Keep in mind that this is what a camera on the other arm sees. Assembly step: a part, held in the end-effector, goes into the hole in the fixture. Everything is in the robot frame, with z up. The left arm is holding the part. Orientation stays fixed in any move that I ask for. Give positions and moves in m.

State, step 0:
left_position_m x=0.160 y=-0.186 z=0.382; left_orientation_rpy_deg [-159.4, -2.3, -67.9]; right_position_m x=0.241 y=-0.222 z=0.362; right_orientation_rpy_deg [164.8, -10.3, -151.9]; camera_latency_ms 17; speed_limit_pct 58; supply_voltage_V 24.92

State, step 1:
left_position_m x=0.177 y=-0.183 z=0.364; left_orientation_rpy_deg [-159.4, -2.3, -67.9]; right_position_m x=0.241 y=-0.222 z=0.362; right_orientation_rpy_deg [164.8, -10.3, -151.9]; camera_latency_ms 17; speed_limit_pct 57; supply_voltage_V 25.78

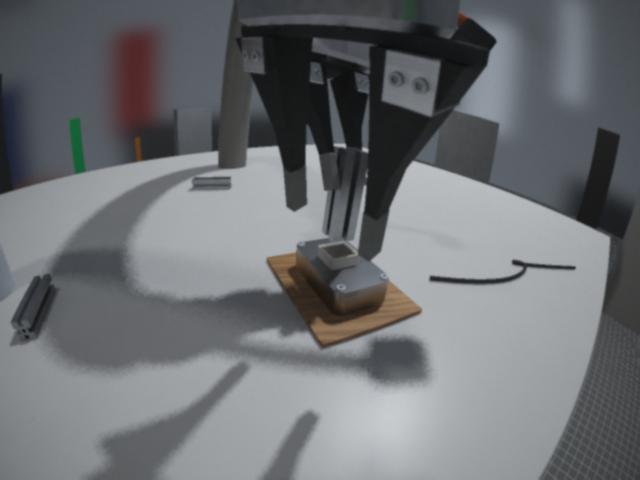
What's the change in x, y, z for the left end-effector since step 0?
x=0.017 y=0.003 z=-0.018
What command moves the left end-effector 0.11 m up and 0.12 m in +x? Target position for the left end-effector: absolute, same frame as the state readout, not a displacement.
x=0.297 y=-0.183 z=0.474
